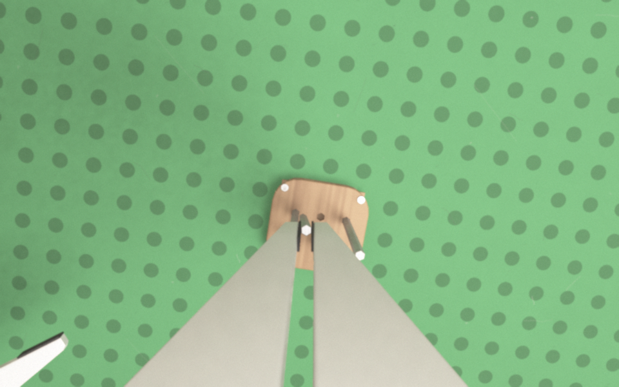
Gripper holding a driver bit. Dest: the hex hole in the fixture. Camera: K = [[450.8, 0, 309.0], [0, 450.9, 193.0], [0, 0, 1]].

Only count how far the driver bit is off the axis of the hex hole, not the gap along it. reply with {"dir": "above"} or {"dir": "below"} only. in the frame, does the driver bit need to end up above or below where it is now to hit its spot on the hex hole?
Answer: {"dir": "below"}
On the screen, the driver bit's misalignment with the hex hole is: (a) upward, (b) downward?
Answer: (a) upward
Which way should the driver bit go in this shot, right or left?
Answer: It should go right.
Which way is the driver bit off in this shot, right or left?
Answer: It's off to the left.
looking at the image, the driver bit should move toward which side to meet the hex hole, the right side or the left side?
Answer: the right side
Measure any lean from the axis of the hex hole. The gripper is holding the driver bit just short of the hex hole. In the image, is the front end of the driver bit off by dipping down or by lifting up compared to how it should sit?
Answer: down
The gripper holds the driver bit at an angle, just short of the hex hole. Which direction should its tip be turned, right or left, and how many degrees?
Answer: Right, 2 degrees
